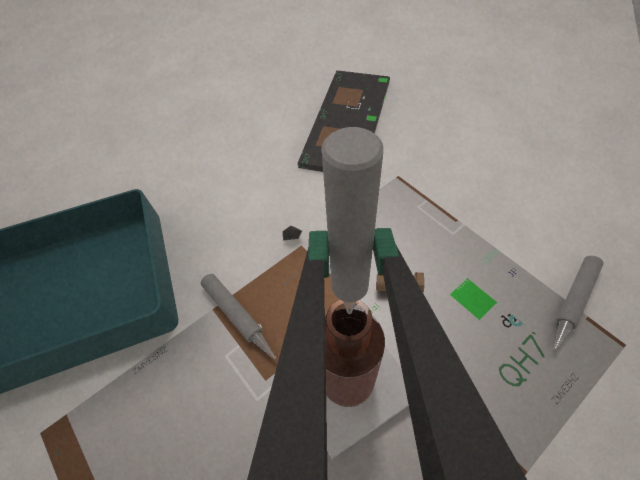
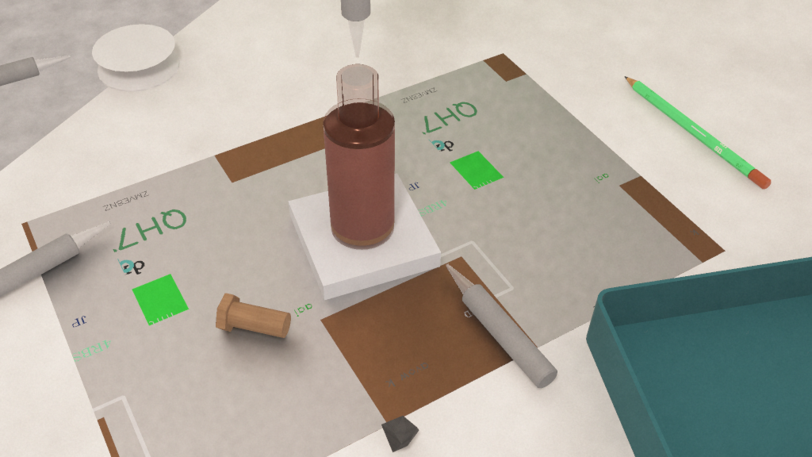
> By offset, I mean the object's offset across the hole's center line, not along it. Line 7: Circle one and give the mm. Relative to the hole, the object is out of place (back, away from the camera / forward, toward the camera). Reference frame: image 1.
Forward, toward the camera, 1.5 mm

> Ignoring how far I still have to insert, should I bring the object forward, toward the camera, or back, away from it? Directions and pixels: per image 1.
I should bring it back.
